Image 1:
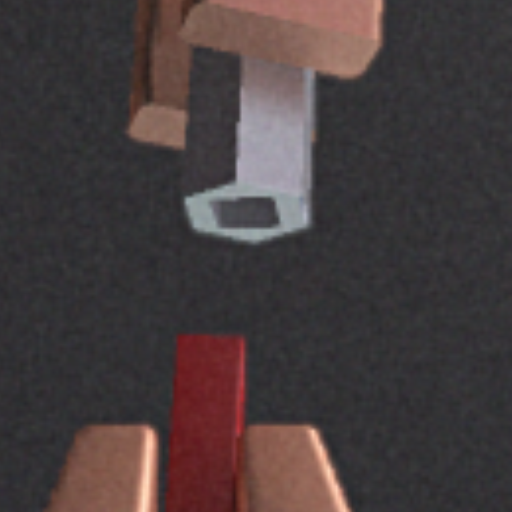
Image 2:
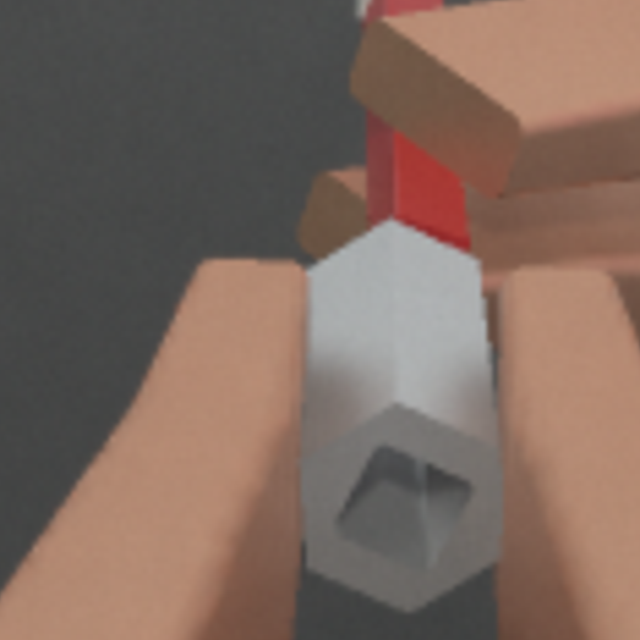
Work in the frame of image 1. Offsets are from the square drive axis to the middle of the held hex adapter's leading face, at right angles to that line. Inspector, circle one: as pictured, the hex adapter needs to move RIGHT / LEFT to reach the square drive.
Left

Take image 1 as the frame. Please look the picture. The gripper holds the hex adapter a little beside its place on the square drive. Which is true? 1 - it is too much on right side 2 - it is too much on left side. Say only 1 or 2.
1

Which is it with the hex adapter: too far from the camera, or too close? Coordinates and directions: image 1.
Too far from the camera, 3.1 mm.
